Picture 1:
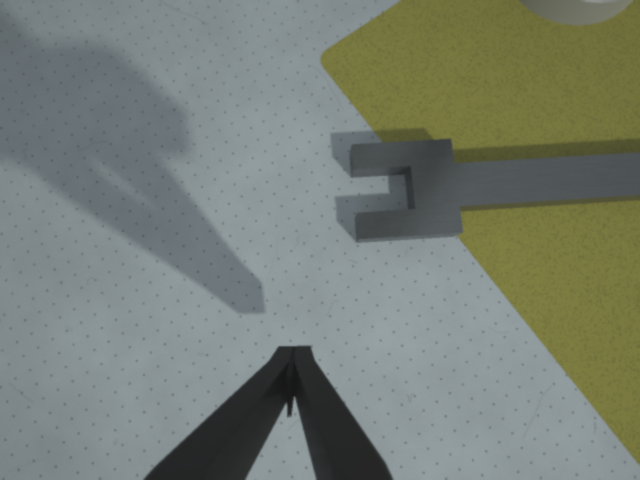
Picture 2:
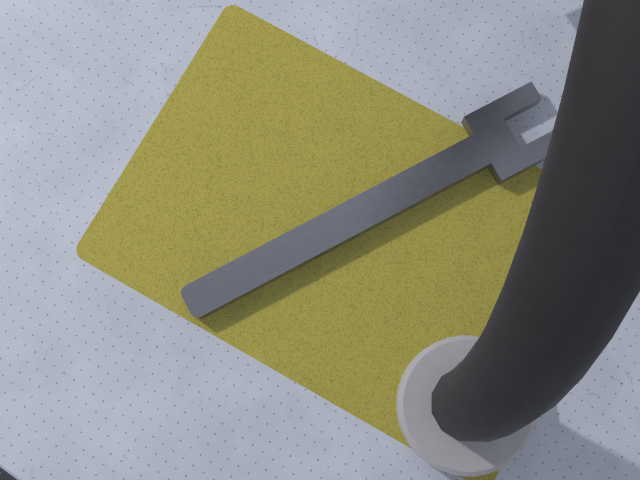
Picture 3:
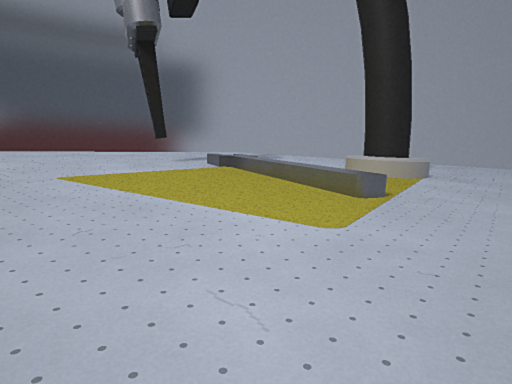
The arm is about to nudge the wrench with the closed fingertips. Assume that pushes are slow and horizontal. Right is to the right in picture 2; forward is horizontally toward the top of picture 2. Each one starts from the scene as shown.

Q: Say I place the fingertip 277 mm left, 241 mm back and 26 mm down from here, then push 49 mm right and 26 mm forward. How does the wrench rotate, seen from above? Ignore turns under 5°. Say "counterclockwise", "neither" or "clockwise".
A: neither

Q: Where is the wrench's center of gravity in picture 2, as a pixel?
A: (387, 200)

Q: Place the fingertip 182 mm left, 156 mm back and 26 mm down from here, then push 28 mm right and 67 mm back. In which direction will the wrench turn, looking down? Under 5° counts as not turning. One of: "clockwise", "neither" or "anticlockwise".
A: anticlockwise

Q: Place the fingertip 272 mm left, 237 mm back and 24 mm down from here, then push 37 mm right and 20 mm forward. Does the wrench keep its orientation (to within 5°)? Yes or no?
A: Yes

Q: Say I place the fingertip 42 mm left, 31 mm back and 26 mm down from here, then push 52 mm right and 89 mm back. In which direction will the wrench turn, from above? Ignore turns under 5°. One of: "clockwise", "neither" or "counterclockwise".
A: clockwise

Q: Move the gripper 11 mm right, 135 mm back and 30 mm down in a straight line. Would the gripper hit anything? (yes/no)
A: yes

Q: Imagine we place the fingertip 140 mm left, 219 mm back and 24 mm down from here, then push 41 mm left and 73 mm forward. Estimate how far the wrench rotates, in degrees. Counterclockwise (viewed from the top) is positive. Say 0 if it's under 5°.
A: -22

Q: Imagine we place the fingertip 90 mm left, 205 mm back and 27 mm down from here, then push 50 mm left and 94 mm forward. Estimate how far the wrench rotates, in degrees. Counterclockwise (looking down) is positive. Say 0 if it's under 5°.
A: -26

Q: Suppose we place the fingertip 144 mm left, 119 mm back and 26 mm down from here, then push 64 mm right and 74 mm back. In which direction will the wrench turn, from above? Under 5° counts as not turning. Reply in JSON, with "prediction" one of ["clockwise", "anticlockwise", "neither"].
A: {"prediction": "anticlockwise"}

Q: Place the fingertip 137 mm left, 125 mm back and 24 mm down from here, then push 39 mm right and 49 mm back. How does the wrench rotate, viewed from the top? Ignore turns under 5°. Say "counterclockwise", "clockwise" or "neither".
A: counterclockwise

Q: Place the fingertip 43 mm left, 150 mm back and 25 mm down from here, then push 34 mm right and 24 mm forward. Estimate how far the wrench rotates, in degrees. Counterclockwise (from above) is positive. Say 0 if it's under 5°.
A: 0

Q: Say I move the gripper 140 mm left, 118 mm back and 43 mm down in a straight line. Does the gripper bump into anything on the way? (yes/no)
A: yes
